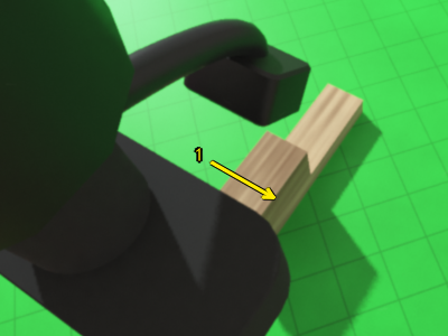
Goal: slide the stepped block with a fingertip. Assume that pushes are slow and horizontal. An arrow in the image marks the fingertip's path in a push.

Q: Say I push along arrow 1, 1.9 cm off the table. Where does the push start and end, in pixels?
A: From [212, 162] to [273, 197]

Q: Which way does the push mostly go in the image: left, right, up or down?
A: right

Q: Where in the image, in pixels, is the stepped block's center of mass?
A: [283, 173]

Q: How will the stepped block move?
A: It slides, and turns counterclockwise by about 25° (seen from above).
